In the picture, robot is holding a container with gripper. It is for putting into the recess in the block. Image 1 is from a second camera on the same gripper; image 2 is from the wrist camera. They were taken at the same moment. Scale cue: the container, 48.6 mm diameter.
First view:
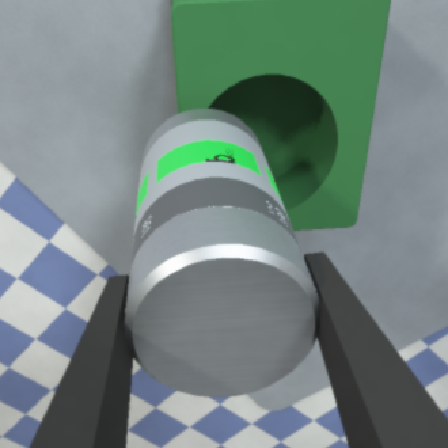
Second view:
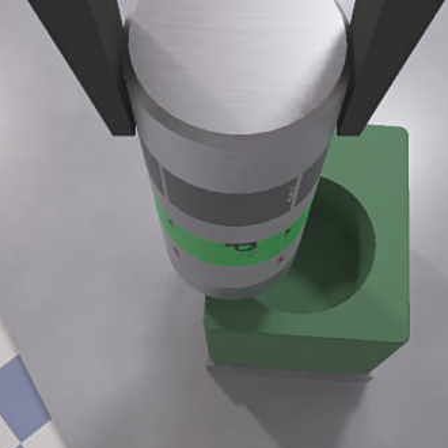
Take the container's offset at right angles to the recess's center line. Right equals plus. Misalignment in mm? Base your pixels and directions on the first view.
-26 mm
